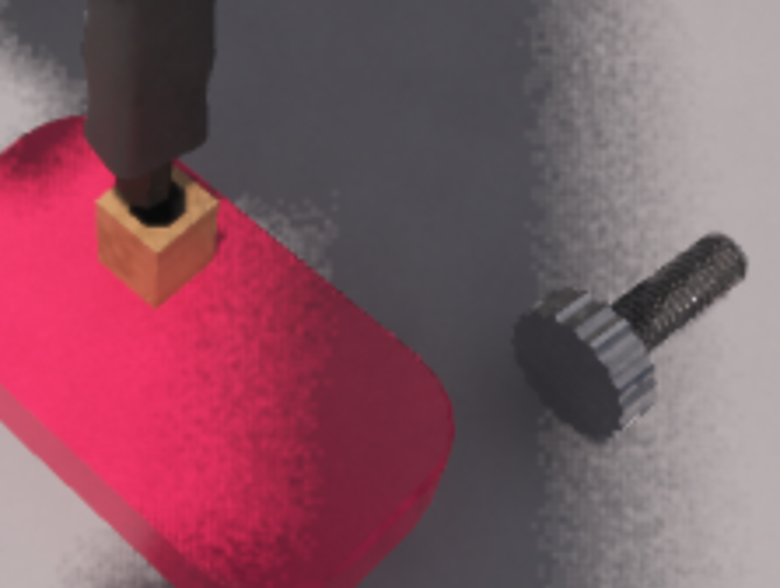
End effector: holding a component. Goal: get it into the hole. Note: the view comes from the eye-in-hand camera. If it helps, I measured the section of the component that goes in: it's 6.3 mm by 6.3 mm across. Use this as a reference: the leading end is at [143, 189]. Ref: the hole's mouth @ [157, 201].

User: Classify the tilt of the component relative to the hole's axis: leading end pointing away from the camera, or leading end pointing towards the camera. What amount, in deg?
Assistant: 1.2° towards

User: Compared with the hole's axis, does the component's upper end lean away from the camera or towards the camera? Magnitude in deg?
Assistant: 1.2° away

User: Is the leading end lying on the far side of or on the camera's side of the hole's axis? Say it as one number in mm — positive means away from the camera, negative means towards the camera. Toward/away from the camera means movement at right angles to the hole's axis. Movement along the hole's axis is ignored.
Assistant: 2

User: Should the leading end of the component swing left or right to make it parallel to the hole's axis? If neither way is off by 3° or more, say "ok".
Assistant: ok

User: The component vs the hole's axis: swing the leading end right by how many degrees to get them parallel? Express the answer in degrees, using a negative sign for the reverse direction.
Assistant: 1.0

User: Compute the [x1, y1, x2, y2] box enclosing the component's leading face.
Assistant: [120, 170, 166, 207]

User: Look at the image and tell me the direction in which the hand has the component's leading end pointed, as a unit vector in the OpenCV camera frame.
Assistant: [-0.03, 0.50, 0.86]

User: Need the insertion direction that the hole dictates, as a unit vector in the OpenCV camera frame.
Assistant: [-0.01, 0.48, 0.87]

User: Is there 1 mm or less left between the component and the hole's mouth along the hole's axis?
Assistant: Yes

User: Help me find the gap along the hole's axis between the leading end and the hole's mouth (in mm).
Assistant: 0

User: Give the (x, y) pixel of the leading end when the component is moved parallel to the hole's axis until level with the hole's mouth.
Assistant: [143, 190]
